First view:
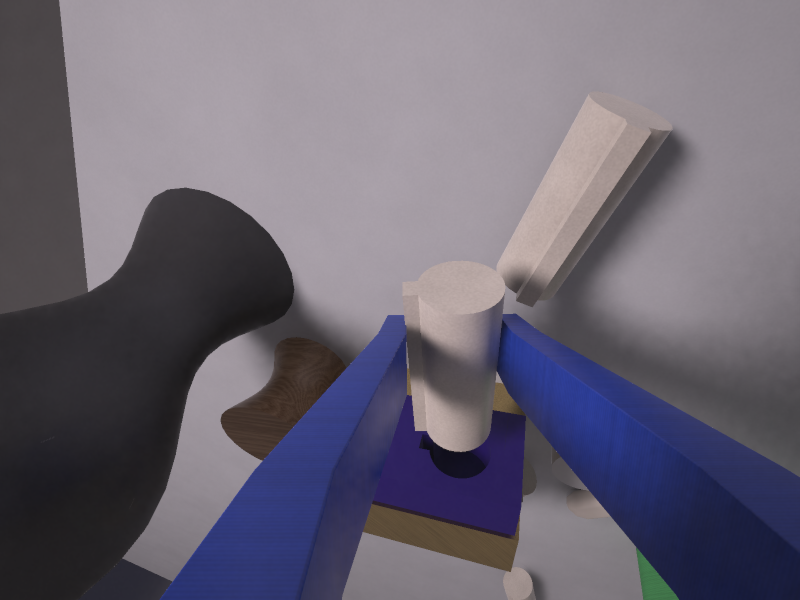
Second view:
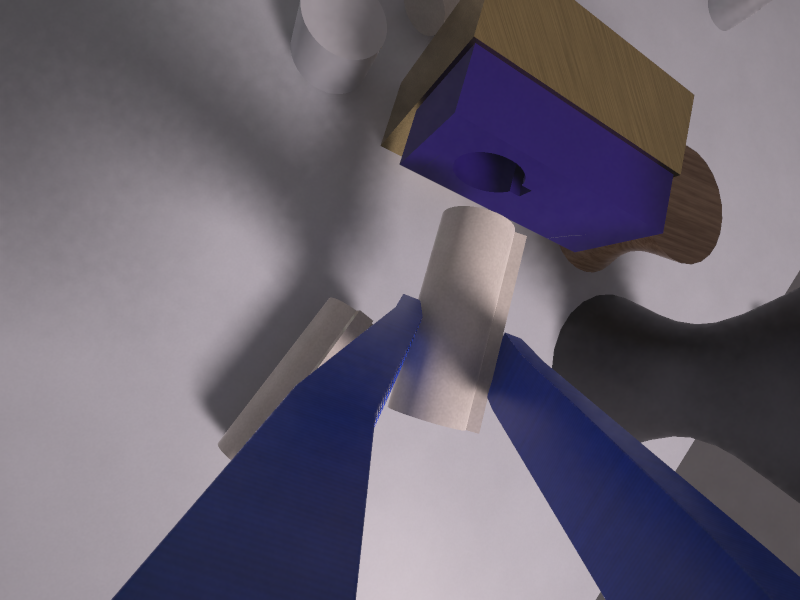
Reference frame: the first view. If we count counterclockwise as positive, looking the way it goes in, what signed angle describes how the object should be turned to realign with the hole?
-15.4°
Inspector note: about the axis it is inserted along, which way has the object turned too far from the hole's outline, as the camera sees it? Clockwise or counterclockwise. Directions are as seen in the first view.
counterclockwise
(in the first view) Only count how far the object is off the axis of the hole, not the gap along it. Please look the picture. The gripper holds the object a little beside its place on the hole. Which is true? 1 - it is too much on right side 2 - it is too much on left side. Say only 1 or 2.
2
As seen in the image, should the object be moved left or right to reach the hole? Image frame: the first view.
Right
